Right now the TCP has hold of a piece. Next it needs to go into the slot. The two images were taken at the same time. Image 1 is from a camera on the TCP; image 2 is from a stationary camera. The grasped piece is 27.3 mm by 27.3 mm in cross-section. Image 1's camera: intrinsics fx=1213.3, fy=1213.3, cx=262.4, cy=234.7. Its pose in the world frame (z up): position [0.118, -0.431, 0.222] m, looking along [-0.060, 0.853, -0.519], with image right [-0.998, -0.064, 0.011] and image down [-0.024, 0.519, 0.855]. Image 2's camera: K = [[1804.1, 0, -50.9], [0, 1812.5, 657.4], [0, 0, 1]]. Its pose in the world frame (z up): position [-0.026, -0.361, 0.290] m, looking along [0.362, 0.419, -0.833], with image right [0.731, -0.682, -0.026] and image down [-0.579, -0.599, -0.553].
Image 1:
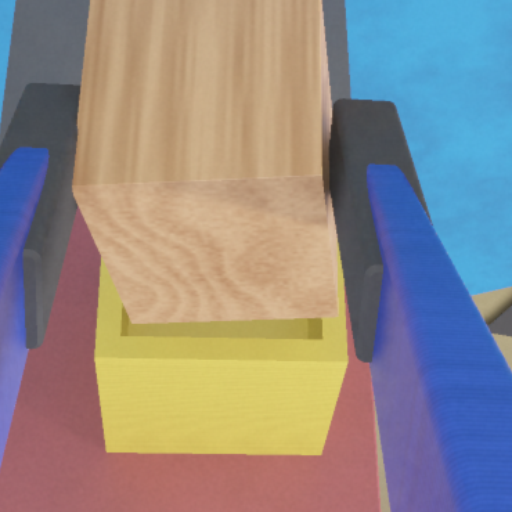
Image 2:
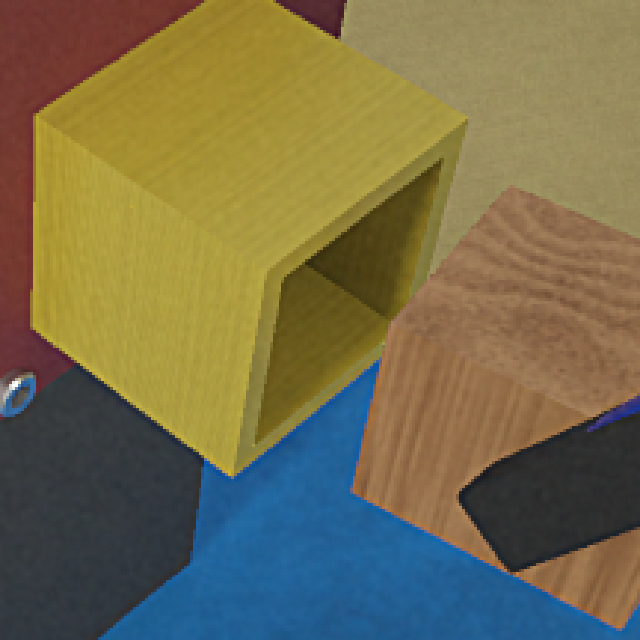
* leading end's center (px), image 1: (237, 230)
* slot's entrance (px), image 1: (222, 250)
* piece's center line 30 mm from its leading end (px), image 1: (205, 101)
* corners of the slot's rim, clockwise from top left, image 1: (129, 168), (316, 172), (322, 339), (120, 335)
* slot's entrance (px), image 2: (346, 304)
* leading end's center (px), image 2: (428, 341)
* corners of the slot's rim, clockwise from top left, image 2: (282, 278), (444, 154), (400, 327), (253, 445)
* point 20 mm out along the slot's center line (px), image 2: (479, 394)
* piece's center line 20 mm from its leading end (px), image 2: (587, 416)
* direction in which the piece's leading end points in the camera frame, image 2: [-0.79, -0.48, 0.37]
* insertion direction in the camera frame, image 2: [-0.68, -0.60, 0.42]
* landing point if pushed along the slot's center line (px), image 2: (343, 285)
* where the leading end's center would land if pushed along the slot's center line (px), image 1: (233, 276)
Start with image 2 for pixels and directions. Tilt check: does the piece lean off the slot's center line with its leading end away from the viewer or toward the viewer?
toward
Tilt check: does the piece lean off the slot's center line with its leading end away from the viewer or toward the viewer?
toward
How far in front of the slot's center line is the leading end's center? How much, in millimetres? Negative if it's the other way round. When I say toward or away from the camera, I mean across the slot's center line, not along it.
4
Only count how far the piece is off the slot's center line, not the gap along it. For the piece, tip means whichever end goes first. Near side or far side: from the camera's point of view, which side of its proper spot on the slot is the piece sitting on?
Near side
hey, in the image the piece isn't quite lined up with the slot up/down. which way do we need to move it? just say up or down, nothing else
down
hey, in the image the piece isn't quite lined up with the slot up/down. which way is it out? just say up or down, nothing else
up
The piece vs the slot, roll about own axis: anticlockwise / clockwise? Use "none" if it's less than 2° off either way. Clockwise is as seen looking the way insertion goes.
none
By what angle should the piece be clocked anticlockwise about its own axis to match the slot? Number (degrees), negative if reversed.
1
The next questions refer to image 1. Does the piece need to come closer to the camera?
No.
